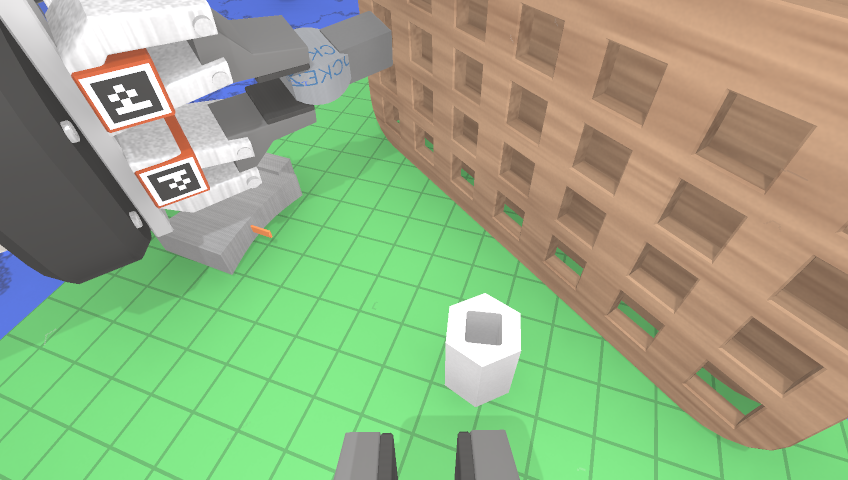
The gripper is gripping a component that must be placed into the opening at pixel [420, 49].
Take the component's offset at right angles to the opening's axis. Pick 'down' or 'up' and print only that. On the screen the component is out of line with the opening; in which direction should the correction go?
down

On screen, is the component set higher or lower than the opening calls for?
higher

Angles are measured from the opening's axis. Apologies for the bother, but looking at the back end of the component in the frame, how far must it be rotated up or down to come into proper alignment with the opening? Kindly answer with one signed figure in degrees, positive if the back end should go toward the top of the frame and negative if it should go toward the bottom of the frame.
+4°

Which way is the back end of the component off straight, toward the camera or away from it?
Away from the camera, by 2°.

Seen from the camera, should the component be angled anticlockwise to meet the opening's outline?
Yes

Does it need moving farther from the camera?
No.

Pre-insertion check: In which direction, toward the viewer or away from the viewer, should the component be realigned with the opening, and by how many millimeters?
Toward the viewer, 3.8 mm

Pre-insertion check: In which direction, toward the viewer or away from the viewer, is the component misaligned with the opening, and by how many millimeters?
Away from the viewer, 3.8 mm
